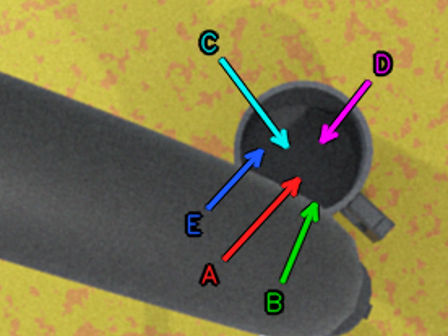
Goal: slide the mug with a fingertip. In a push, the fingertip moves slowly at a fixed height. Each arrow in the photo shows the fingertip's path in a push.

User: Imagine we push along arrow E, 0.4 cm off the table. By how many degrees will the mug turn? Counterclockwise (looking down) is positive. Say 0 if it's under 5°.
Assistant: -21
